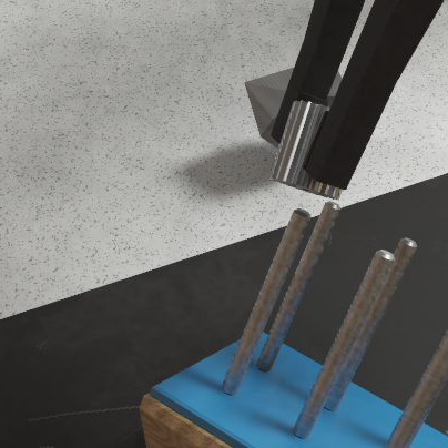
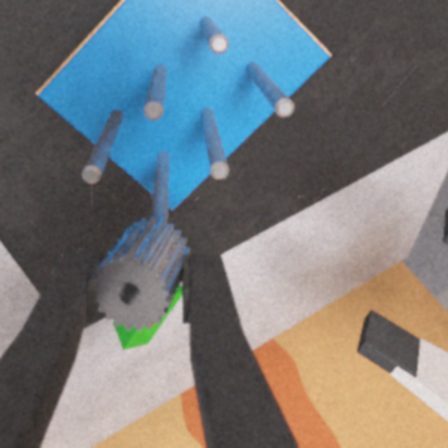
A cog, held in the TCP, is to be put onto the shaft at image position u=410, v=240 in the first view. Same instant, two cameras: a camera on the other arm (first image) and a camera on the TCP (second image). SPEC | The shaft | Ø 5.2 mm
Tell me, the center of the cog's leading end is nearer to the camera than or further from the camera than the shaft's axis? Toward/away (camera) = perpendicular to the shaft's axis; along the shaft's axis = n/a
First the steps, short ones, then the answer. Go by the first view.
The first view: leading end at (303, 189), shaft at (410, 240)
The second view: leading end at (156, 250), shaft at (153, 112)
Let g be the gap along the axis, d the offset away from the first view's camera, and s the offset to the right in the first view
s ≈ -32.8 mm
In the first view it looks 1.0 mm out along the axis: 0.98 g + 0.21 d + 0.02 s = 1.0
In the second view it looks 7.2 mm across the axis (right is positive): -0.94 d + 0.35 s = 7.2
Solving: g = 5.9 mm, d = -19.9 mm
Final answer: Nearer
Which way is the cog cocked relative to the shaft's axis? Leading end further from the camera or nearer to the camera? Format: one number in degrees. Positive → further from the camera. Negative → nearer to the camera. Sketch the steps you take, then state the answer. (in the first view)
Leading end at (303, 189)
10 mm back along its center line: (315, 152)
If it were straight, that would be at (318, 153)
The difference has a component of 1.7 px further from the camera
At about 0.69 px/mm, that's 1.7 / 0.69 = 2.5 mm
Its rear end leans asin(2.5 / 10) = 14° that way, so its leading end points nearer to the camera
Final answer: -14
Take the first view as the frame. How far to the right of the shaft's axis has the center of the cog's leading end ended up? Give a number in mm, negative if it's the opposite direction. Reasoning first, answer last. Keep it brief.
Leading end at (303, 189), shaft at (410, 240)
Gap along the axis ≈ 5.7 mm
Pushed straight on, it lands at (295, 208)
Its miss has a component of 117.2 px to the left
Scale that way ≈ 3.58 px/mm
Offset = 117.2 / 3.58 = 32.7 mm
Final answer: -32.7
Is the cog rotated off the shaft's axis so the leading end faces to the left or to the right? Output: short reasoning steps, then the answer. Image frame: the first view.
Leading end at (303, 189)
10 mm back along its center line: (315, 152)
If it were straight, that would be at (318, 153)
The difference has a component of 3.7 px to the left
At about 3.77 px/mm, that's 3.7 / 3.77 = 1.0 mm
Its rear end leans asin(1.0 / 10) = 6° that way, so its leading end points to the right
Final answer: Right
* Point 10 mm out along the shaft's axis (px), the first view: (425, 208)
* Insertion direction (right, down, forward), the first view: [-0.34, 0.85, 0.40]
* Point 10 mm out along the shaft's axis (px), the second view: (151, 122)
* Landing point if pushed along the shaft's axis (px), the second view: (156, 239)
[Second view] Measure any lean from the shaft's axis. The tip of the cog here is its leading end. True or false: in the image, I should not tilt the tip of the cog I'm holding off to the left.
False
